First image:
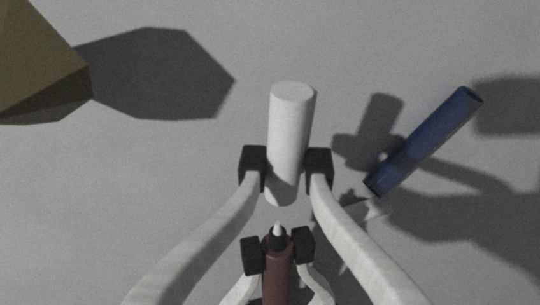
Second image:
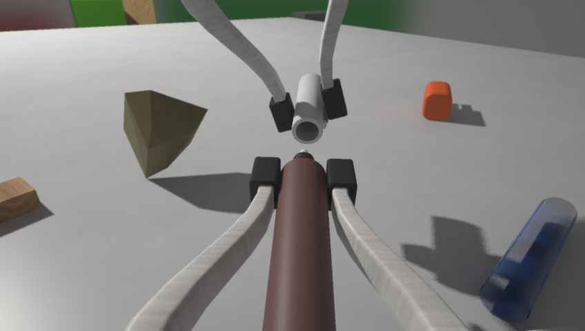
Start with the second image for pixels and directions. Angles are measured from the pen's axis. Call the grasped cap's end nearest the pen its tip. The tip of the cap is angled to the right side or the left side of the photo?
It is angled to the left side.
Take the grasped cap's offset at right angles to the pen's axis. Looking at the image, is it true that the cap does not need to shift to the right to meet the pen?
Yes
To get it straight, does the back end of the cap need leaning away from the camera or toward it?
Away from the camera
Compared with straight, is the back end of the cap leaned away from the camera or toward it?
Toward the camera
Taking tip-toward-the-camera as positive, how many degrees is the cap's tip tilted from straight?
-2.1 degrees
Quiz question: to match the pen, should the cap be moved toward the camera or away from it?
Toward it
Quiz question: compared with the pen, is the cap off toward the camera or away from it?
Away from it
